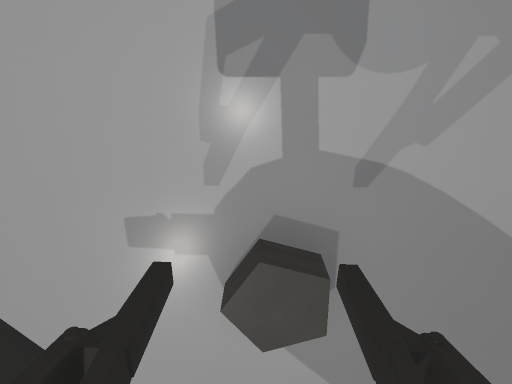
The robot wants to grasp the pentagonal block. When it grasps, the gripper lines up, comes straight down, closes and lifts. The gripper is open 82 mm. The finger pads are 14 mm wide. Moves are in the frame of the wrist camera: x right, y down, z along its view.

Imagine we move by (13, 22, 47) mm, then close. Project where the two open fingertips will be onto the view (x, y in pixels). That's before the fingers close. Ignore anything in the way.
(212, 286) and (336, 288)

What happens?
It's held firmly, and lifts cleanly.

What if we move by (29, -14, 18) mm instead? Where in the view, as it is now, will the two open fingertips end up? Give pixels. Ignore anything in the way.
(233, 239) and (379, 241)
